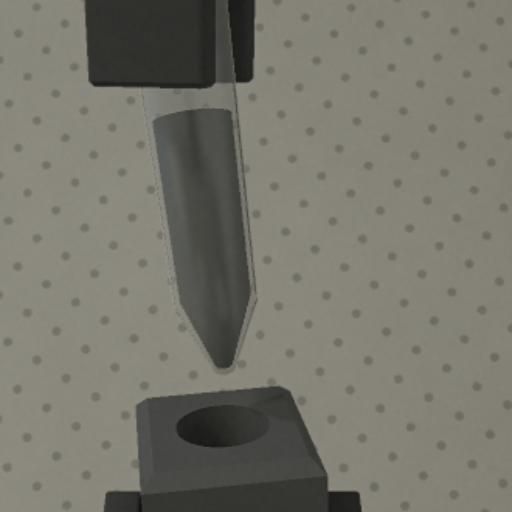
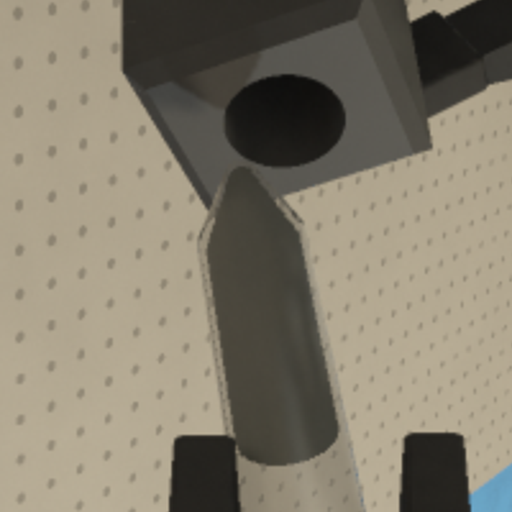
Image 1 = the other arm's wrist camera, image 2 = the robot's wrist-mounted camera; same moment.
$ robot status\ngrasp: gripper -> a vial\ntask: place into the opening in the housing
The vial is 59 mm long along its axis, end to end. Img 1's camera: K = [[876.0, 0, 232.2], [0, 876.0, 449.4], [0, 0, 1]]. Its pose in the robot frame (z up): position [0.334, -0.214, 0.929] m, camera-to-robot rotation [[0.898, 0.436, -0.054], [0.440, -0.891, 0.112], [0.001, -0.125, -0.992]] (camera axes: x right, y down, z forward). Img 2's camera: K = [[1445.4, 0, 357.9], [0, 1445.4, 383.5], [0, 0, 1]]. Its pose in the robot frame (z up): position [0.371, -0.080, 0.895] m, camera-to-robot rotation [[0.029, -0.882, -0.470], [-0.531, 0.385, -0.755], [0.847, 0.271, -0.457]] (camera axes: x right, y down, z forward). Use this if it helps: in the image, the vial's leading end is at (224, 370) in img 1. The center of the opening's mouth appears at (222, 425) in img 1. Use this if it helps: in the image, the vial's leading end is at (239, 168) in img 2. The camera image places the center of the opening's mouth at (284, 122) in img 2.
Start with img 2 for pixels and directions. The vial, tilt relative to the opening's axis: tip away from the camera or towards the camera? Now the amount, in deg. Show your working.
Tip at (239, 168)
30 mm back along its center line: (283, 412)
If it were straight, that would be at (255, 405)
The difference has a component of 10.2 px away from the camera
At about 6.83 px/mm, that's 10.2 / 6.83 = 1.5 mm
Its tail end leans asin(1.5 / 30) = 3° that way, so its tip points towards the camera
Answer: Towards, 3 degrees

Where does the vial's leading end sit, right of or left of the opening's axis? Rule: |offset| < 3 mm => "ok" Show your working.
Tip at (239, 168), opening at (284, 122)
Gap along the axis ≈ 5.8 mm
Pushed straight in, it lands at (237, 129)
Its miss has a component of 47.8 px left
Scale that way ≈ 9.72 px/mm
Offset = 47.8 / 9.72 = 4.9 mm
Answer: Left

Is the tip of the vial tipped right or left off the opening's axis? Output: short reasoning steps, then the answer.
Tip at (239, 168)
30 mm back along its center line: (283, 412)
If it were straight, that would be at (255, 405)
The difference has a component of 27.0 px right
At about 11.33 px/mm, that's 27.0 / 11.33 = 2.4 mm
Its tail end leans asin(2.4 / 30) = 5° that way, so its tip points left
Answer: Left

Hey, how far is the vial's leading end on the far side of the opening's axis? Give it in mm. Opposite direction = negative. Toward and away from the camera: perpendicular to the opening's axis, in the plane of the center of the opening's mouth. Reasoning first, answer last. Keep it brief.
Img 2: tip at (239, 168), opening at (284, 122)
Img 1: tip at (224, 370), opening at (222, 425)
Let g be the gap along the axis, d the offset away from img 2's camera, and s the offset to the right in img 2
s ≈ -4.9 mm
In img 2 it looks 4.2 mm out along the axis: 0.67 g + 0.75 d + 0.02 s = 4.2
In img 1 it looks 0.7 mm across the axis (right is positive): -0.97 d - 0.23 s = 0.7
Solving: g = 5.9 mm, d = 0.4 mm
Answer: +0.4
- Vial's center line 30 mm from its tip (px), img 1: (194, 141)
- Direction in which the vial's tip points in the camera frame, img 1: [0.11, 0.84, 0.52]
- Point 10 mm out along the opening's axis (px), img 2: (291, 190)
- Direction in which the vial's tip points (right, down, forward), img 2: [-0.17, -0.81, 0.57]
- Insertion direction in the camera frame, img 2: [-0.10, -0.78, 0.61]
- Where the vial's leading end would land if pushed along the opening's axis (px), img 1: (226, 409)

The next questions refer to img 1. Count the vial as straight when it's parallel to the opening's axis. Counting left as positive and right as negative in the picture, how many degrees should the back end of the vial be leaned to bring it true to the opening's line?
-4°

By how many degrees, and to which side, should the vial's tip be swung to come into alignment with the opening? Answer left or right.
4 degrees, left

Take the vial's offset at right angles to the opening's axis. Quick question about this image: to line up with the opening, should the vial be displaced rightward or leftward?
It should be displaced leftward.
